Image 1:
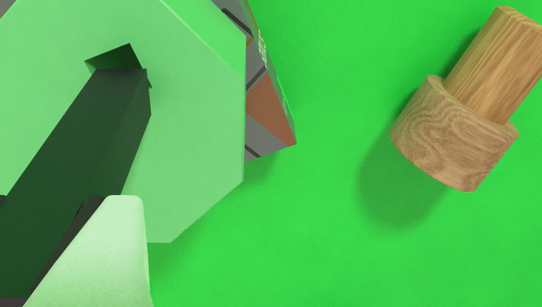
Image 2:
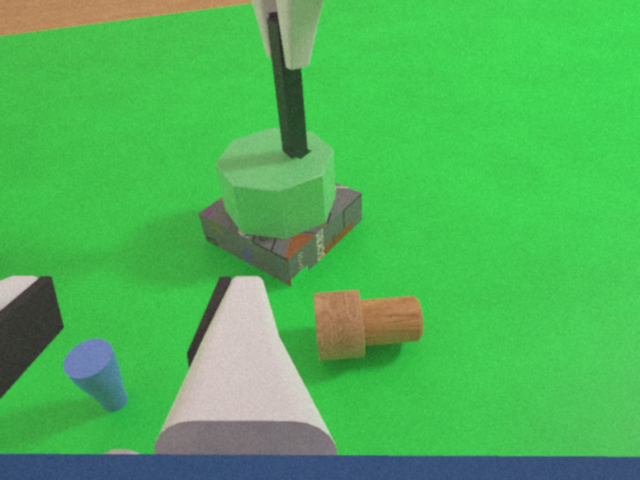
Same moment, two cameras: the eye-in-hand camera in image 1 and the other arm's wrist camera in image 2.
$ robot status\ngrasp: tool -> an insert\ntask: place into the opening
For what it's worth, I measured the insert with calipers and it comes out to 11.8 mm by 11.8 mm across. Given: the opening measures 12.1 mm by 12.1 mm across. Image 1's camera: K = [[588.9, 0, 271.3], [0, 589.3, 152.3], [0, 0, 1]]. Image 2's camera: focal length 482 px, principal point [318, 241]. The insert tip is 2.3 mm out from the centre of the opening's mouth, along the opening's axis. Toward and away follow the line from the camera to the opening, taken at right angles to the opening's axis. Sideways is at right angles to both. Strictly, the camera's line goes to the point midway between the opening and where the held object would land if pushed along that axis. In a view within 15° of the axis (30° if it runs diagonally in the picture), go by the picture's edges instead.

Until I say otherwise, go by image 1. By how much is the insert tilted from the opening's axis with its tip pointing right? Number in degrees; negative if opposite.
0
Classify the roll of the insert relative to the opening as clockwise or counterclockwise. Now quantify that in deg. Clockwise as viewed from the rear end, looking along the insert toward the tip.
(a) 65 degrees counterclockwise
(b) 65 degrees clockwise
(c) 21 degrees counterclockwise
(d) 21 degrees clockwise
d
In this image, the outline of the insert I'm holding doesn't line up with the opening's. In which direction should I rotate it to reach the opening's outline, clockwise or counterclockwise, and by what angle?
Counterclockwise, 21°.
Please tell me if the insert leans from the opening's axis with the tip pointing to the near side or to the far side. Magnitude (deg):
0 degrees
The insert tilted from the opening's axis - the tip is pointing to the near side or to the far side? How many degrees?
0 degrees
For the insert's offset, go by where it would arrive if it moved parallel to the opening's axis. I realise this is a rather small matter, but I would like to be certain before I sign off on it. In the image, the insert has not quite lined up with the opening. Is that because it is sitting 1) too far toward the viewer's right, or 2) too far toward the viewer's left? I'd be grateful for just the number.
1
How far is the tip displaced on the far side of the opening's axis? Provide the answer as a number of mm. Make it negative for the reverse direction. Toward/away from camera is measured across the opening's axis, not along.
+2
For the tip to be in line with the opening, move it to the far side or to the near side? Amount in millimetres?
2 mm to the near side
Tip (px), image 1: [124, 92]
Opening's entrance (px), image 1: [118, 74]
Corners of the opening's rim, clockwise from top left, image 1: [83, 60], [129, 42], [152, 87], [108, 104]
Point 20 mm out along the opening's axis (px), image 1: [99, 107]
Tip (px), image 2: [295, 151]
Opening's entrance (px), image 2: [299, 152]
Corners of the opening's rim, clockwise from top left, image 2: [286, 153], [298, 145], [312, 150], [300, 159]
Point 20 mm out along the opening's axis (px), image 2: [296, 123]
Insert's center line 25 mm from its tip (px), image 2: [291, 115]
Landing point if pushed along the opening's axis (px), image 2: [295, 154]
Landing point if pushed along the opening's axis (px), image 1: [126, 88]
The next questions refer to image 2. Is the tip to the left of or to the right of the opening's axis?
Left
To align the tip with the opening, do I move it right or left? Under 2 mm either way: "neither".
Right
